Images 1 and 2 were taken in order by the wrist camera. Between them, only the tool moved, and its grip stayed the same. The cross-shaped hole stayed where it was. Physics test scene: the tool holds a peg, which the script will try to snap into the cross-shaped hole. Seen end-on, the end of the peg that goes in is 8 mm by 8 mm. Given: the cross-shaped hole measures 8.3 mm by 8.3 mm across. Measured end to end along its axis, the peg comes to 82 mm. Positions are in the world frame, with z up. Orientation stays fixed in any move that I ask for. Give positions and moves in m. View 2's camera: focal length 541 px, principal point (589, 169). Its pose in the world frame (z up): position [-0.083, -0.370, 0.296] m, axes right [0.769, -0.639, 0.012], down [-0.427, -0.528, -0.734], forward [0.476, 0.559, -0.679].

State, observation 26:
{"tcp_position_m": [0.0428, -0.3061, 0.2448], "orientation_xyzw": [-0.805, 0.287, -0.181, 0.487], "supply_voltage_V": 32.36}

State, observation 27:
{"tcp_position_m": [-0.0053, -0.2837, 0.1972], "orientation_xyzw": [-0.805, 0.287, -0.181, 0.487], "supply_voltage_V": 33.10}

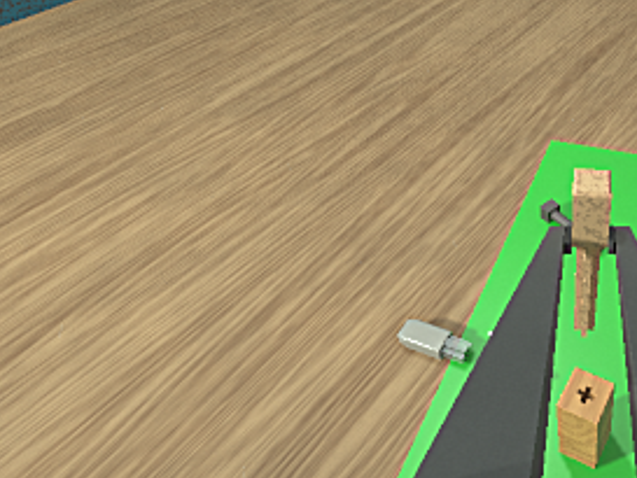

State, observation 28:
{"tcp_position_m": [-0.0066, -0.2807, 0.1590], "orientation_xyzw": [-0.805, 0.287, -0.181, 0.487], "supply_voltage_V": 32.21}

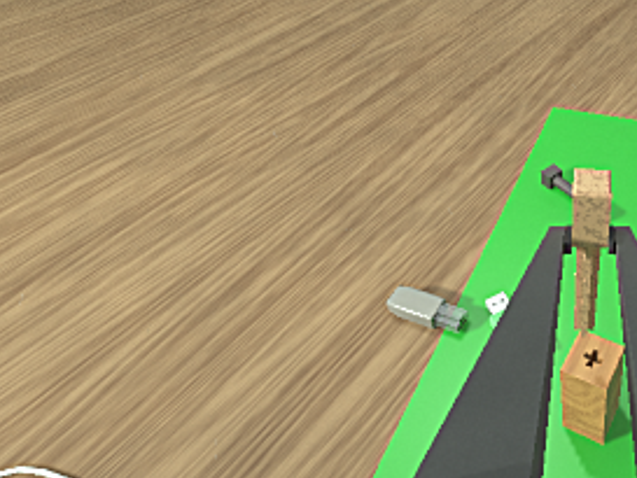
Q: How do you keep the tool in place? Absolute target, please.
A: [-0.0066, -0.2807, 0.1590]
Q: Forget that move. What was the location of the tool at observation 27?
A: [-0.0053, -0.2837, 0.1972]
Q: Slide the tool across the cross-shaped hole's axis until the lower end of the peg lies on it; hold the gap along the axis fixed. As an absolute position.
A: [-0.0022, -0.2821, 0.1590]
